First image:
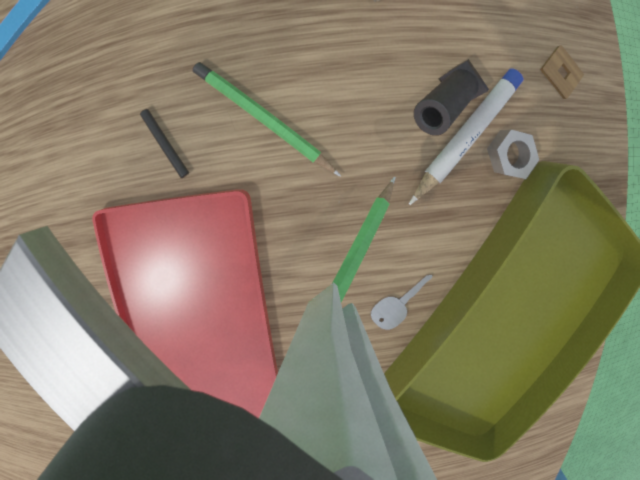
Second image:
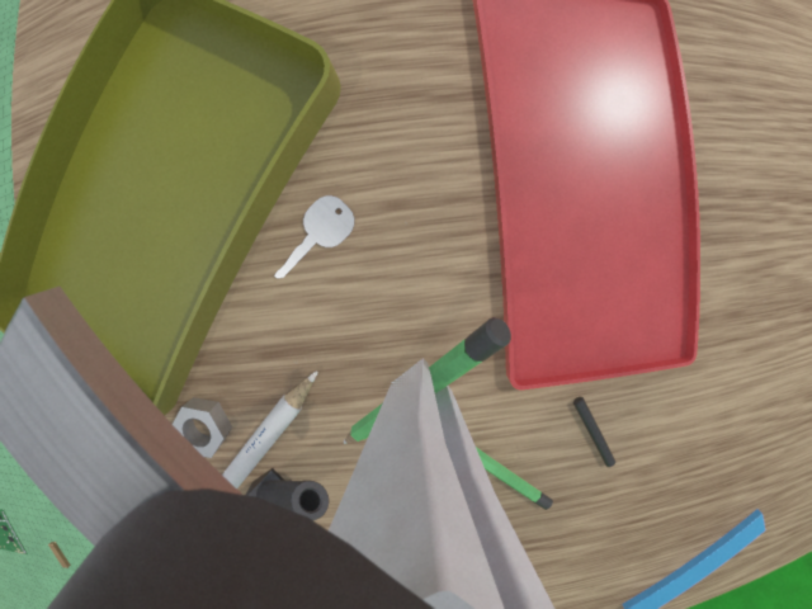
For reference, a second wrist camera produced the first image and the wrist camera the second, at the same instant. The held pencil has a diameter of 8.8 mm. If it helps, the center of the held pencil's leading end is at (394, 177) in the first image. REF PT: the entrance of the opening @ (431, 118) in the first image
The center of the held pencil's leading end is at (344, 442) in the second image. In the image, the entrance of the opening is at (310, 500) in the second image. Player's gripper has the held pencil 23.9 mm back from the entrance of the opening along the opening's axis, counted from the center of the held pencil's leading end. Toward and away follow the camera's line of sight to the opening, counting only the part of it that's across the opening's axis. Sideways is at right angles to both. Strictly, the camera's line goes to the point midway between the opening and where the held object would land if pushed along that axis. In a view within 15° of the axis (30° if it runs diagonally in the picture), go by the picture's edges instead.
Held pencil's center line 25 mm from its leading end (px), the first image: (378, 209)
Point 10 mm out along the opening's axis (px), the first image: (424, 125)
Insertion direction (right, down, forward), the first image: [0.58, -0.62, 0.52]
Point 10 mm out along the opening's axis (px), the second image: (318, 501)
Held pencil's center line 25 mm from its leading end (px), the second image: (362, 430)
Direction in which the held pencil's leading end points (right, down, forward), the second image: [-0.45, 0.48, 0.75]
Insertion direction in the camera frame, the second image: [-0.58, 0.33, 0.74]
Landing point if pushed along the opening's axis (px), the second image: (323, 446)
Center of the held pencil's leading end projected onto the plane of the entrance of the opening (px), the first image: (412, 157)
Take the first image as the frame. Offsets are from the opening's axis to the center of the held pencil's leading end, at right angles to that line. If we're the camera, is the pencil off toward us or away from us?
away from us
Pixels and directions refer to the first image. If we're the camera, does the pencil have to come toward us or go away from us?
toward us
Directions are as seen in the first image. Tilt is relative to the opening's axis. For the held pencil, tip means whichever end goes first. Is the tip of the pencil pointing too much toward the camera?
Yes
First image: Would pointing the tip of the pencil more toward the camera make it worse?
Yes
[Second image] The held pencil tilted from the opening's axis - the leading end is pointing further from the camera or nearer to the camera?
Further
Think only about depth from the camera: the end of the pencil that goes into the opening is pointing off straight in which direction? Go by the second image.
Away from the camera
